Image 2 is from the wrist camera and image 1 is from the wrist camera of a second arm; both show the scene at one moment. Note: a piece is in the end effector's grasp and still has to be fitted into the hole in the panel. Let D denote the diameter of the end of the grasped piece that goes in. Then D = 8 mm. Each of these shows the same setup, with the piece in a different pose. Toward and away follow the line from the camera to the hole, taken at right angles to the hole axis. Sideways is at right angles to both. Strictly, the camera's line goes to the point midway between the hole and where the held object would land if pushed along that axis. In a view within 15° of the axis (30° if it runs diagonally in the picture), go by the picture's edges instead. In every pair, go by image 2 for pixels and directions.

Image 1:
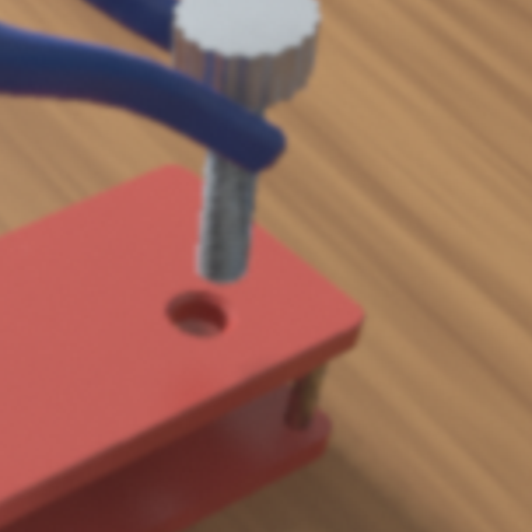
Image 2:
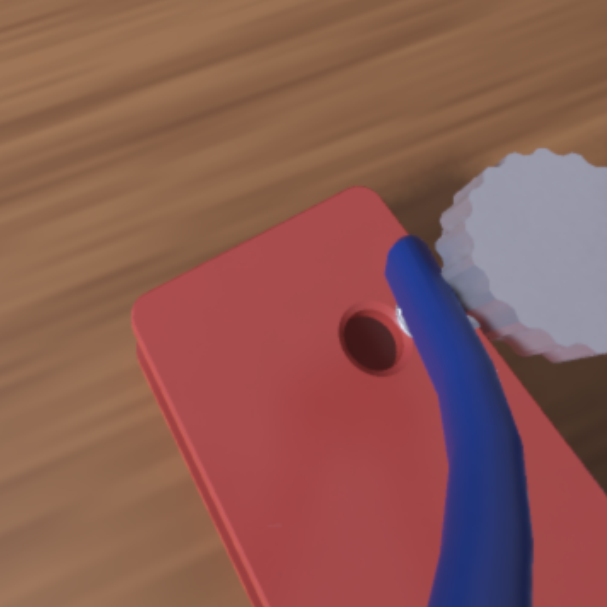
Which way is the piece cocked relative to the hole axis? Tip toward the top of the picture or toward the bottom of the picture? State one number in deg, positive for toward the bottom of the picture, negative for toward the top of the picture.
-5.7
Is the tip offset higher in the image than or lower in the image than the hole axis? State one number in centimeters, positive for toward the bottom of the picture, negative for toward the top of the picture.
0.0
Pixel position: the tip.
[422, 315]

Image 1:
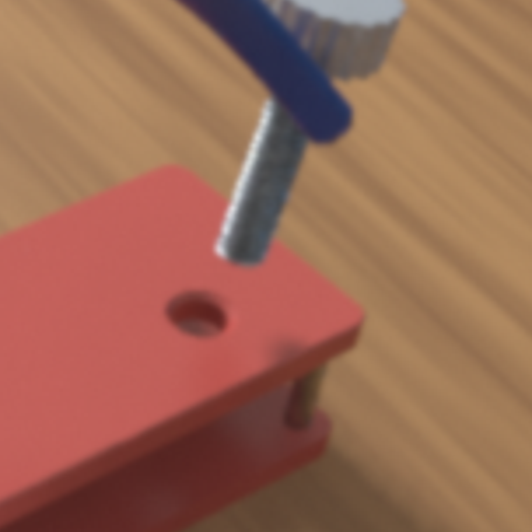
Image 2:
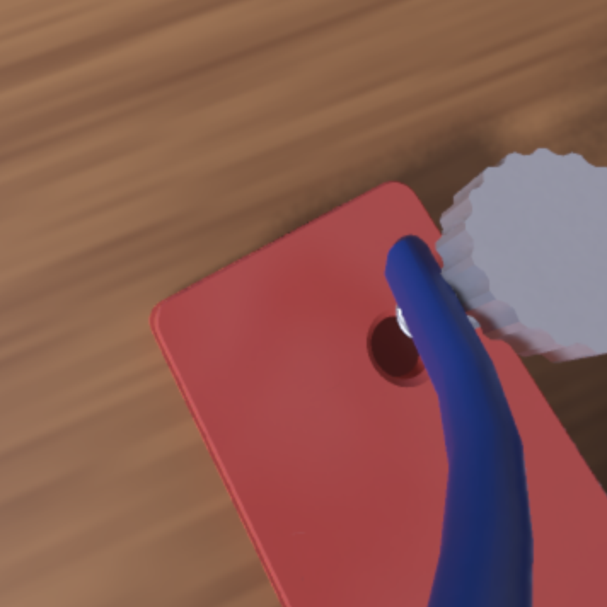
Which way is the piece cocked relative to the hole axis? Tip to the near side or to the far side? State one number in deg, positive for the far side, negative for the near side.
+2.9
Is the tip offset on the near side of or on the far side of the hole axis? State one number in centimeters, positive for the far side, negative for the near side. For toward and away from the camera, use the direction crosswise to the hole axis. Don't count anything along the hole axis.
-0.1
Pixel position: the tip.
[422, 315]

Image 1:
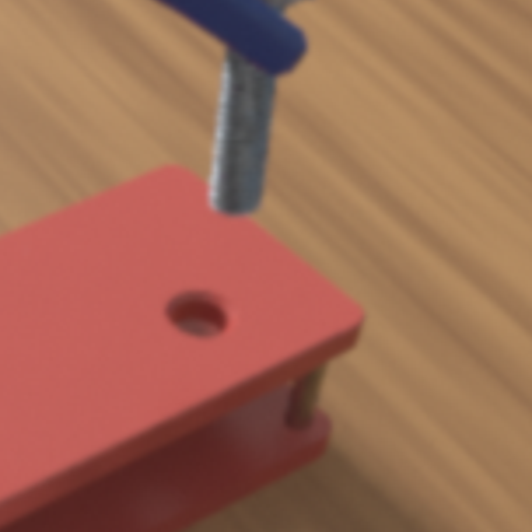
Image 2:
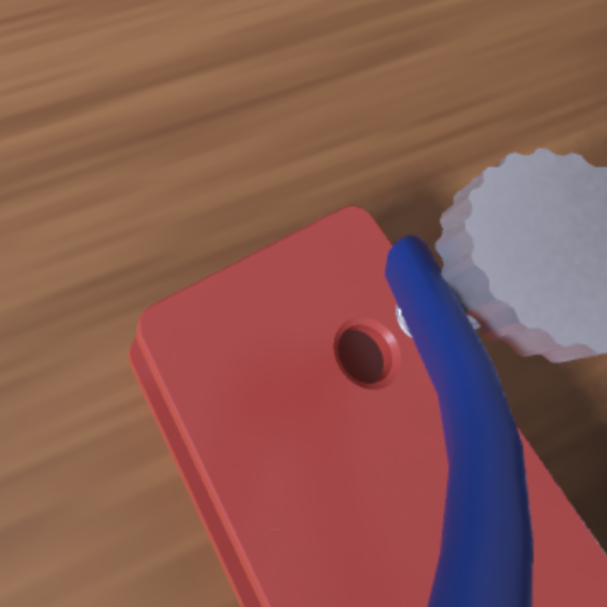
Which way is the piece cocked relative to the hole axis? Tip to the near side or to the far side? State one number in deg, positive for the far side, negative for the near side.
+6.1
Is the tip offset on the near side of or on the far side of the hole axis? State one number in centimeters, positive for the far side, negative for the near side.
+0.2
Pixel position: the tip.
[422, 315]

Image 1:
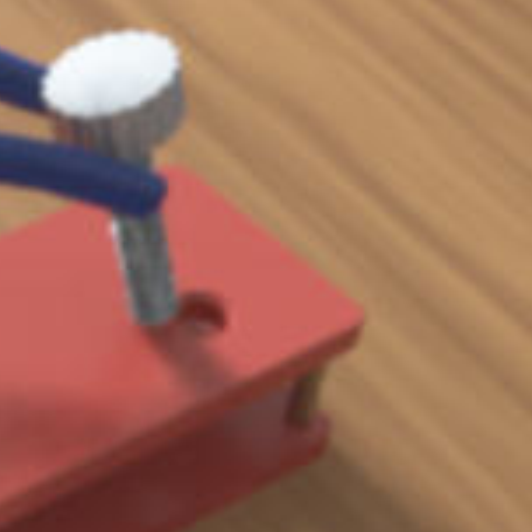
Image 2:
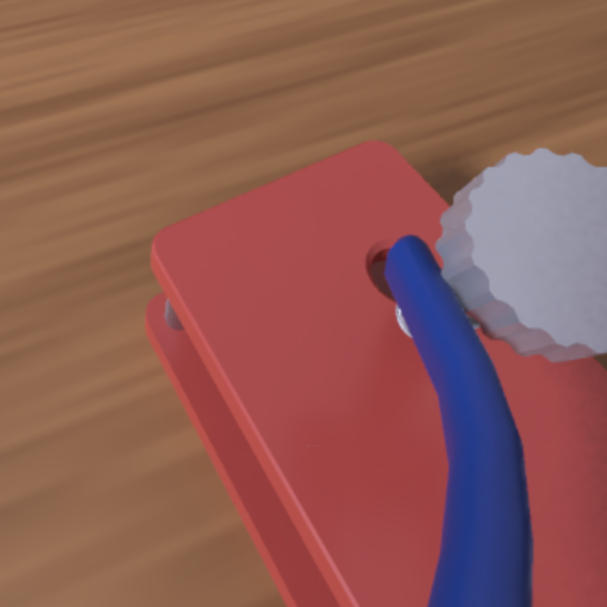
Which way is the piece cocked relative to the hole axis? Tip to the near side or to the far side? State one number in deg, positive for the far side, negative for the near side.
+14.4
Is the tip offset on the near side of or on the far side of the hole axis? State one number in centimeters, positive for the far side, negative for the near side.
-0.6
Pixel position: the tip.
[422, 315]

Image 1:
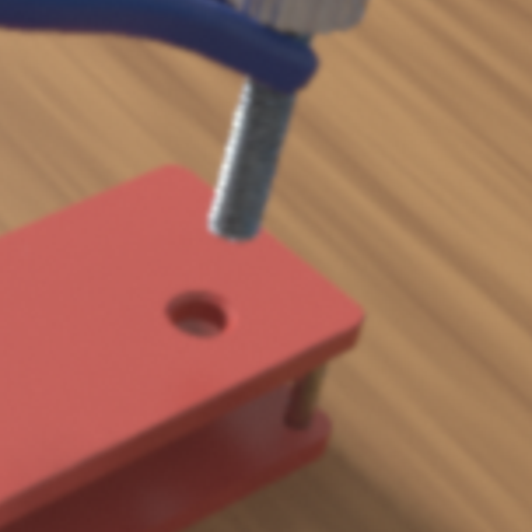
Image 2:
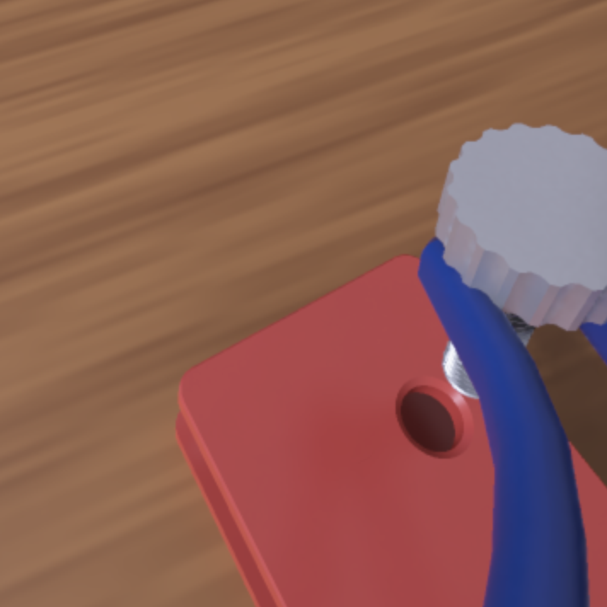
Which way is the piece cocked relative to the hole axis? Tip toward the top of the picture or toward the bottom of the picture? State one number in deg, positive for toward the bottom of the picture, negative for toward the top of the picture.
+6.2
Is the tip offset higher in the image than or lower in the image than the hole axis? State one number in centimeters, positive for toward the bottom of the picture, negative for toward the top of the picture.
-0.2
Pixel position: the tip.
[472, 370]

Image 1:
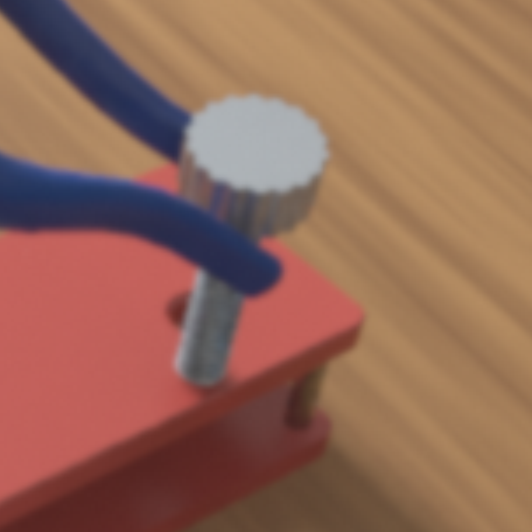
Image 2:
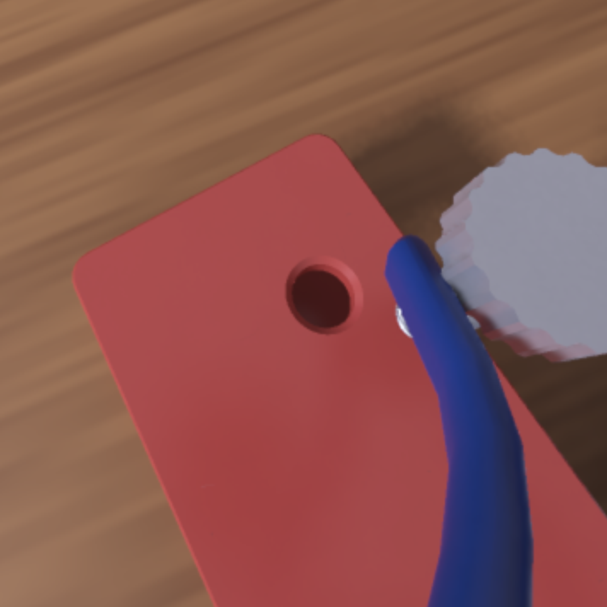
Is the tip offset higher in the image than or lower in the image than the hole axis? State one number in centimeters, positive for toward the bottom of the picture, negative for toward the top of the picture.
+0.3
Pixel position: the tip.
[422, 315]
